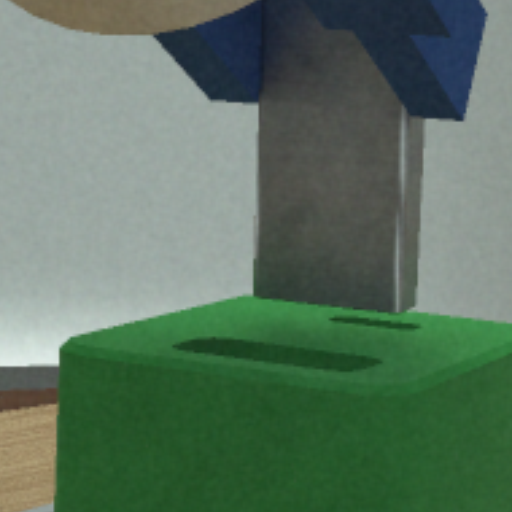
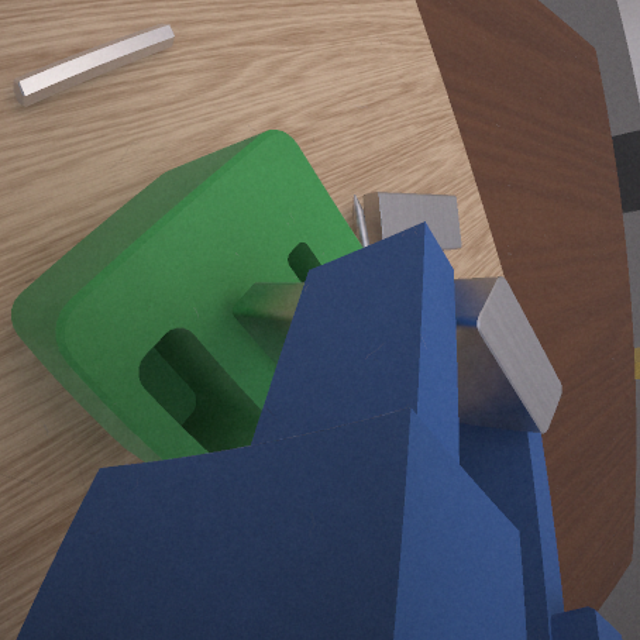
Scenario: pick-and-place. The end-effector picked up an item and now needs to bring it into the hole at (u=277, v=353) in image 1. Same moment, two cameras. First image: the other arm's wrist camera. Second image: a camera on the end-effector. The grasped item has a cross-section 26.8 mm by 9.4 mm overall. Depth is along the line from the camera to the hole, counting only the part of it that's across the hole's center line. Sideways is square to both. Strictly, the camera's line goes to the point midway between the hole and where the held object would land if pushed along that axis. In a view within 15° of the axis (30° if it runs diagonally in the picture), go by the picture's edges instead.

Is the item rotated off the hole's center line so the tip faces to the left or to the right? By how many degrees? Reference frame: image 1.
1 degree right
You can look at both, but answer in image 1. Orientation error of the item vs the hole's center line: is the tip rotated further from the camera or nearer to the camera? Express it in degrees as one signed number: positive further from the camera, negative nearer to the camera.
2
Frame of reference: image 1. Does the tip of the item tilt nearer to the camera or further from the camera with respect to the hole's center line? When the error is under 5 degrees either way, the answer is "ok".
ok
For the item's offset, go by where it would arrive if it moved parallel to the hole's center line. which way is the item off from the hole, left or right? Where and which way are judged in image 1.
right
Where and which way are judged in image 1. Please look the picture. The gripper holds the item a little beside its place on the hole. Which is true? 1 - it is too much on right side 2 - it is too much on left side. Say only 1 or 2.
1
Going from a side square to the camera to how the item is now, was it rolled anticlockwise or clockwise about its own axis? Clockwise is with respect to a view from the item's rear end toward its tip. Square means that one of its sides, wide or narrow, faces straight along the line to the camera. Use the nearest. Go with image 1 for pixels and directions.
clockwise
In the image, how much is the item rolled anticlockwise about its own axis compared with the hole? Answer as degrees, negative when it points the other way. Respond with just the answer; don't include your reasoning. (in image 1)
1
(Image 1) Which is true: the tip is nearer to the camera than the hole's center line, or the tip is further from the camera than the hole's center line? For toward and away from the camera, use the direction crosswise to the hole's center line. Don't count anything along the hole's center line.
further
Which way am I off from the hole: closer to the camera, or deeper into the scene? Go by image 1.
Deeper into the scene.
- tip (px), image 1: (334,301)
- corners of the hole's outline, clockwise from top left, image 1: (161,347), (207,335), (391,359), (352,373)
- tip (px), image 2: (280,340)
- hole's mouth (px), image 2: (206,401)
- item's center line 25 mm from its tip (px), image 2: (363,350)
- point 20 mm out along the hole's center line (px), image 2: (262,418)
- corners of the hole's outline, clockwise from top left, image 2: (180,318), (273,422), (233,475), (129,372)
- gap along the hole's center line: 6.3 mm
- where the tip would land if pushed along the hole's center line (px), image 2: (263,338)
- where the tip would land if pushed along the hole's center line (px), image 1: (332,338)
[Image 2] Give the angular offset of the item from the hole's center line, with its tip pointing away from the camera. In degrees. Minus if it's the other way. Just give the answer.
1
